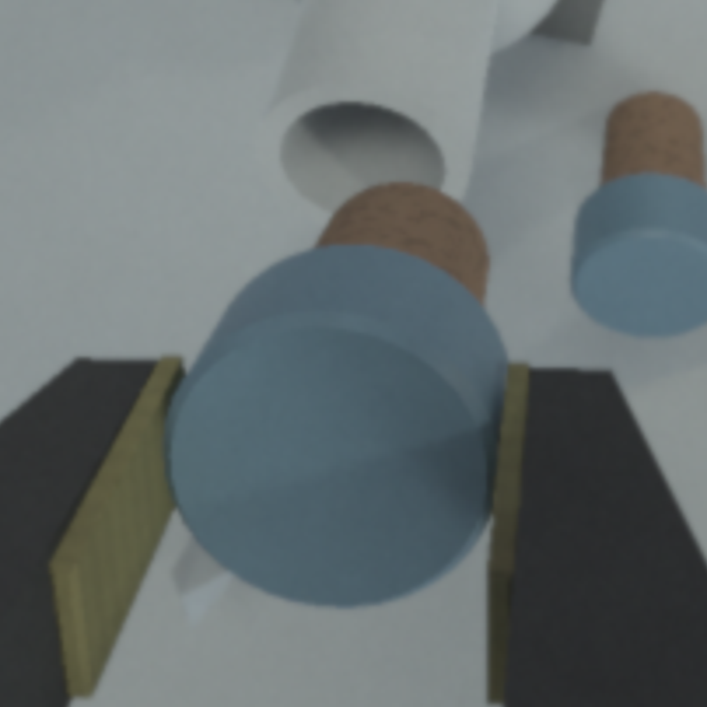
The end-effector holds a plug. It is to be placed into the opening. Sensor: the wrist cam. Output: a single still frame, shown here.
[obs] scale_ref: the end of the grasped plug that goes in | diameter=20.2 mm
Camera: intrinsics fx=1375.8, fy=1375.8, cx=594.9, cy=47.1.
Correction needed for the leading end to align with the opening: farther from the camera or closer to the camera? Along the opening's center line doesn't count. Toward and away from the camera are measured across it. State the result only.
Farther
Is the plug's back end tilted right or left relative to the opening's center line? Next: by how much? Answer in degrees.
Left, 4°
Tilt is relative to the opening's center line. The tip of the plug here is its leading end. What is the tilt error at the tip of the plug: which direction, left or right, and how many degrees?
Right, 4°
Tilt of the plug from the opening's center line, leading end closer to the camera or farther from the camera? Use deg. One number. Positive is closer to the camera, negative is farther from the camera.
-23
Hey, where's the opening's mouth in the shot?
(362, 163)
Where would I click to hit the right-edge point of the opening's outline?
(444, 181)
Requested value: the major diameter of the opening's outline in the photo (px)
167 px
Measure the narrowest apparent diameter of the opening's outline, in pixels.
116 px
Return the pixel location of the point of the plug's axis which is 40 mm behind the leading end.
(331, 463)
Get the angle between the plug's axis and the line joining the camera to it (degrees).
26°
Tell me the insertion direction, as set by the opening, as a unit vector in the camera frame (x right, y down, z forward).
[0.05, -0.63, 0.77]
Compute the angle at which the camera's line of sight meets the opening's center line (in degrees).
46°
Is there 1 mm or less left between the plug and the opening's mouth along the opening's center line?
No
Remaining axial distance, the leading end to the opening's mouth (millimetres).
19.1 mm
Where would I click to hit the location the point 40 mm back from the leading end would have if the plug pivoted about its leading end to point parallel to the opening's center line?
(335, 599)
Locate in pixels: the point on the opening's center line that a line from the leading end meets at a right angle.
(333, 281)
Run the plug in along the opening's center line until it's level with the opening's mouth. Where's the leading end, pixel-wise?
(428, 144)
